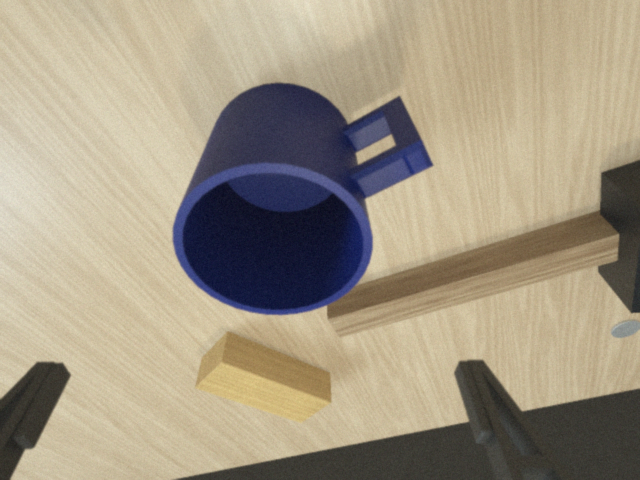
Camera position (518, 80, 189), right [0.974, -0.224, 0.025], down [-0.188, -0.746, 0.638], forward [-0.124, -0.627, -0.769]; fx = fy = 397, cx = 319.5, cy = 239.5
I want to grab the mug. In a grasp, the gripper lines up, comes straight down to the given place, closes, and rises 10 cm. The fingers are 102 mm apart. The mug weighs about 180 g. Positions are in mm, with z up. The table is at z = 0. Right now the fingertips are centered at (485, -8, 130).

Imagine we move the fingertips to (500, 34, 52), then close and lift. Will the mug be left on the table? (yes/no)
yes

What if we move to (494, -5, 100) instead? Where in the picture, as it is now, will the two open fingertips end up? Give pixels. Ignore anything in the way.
(132, 271) and (457, 273)

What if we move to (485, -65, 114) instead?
(179, 413) and (445, 410)

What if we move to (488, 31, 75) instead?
(81, 136) and (416, 141)

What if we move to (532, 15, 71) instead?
(240, 145) and (548, 150)
